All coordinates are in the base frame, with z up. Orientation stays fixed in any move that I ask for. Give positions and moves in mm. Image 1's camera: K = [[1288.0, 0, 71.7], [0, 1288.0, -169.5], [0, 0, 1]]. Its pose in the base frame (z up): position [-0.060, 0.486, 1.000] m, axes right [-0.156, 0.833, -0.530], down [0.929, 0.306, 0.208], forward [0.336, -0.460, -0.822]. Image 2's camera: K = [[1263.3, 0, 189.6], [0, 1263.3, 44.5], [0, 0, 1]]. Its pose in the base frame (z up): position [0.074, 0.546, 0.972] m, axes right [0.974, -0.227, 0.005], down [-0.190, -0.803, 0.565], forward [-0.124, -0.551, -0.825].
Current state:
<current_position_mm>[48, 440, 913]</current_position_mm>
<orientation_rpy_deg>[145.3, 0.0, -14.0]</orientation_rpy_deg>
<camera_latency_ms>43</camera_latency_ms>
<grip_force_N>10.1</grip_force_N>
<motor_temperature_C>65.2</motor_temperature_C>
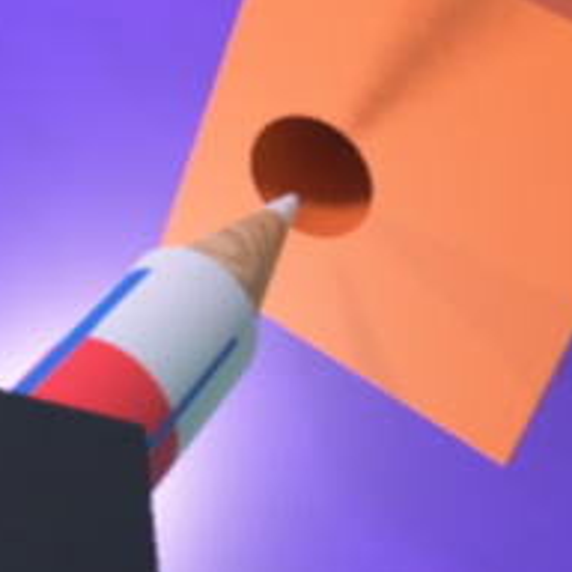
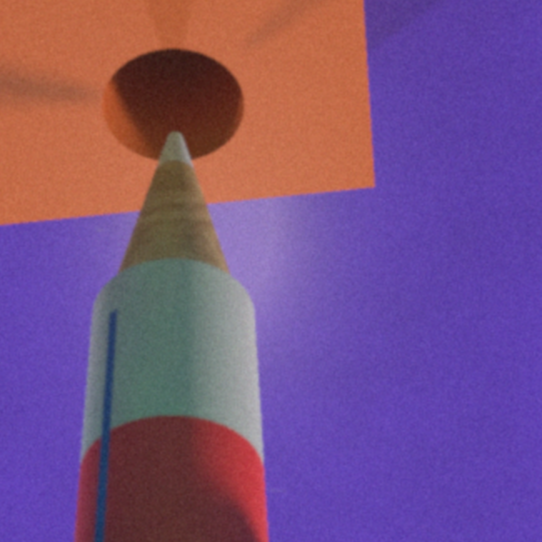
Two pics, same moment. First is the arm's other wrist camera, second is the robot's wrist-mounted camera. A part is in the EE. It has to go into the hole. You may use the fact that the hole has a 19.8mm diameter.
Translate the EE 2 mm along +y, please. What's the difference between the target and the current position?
[0, 2, 0]
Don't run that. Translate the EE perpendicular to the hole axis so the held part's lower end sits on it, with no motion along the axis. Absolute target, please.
[48, 440, 913]
